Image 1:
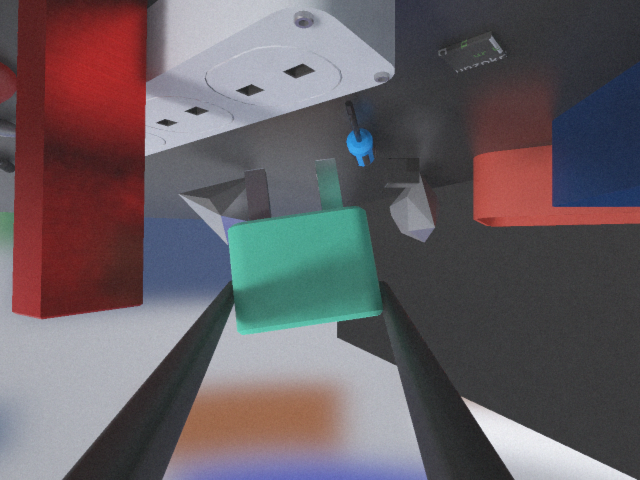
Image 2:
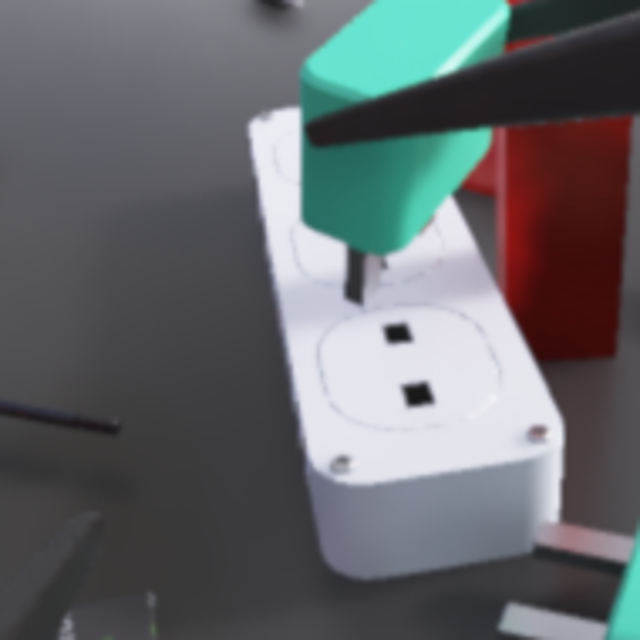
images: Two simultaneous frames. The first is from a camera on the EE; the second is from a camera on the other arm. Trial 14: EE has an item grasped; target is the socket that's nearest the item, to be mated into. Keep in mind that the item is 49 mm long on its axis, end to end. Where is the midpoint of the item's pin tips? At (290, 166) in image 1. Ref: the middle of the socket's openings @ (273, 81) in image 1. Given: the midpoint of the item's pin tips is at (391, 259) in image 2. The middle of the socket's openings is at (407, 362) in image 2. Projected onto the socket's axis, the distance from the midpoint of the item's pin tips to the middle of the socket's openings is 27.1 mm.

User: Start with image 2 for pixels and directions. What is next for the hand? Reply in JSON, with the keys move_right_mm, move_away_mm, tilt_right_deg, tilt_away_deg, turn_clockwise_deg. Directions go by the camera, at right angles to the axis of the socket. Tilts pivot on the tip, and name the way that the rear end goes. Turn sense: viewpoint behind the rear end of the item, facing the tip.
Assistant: {"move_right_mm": 2.0, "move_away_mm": 5.4, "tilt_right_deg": -6, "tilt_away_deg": 13, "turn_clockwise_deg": -38}
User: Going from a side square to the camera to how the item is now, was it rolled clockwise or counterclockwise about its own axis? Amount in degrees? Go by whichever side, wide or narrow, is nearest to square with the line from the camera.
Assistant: Clockwise, 25°
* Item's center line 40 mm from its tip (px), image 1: (307, 292)
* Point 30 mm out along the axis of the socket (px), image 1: (272, 175)
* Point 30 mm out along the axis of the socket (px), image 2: (400, 231)
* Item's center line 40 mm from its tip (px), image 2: (406, 78)
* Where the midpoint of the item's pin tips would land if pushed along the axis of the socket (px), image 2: (398, 378)
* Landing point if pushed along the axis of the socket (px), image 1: (290, 80)
